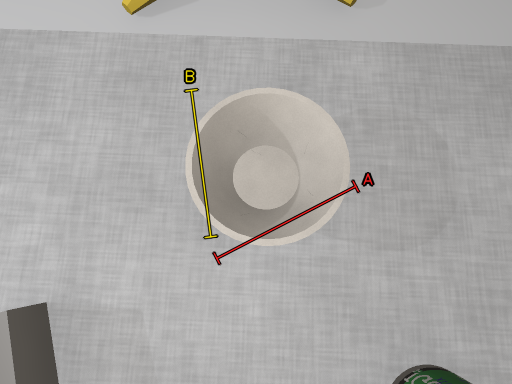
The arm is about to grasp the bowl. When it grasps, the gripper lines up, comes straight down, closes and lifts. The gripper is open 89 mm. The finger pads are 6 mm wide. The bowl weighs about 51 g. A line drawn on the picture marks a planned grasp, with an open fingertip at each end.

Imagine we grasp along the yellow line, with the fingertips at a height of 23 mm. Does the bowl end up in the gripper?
No
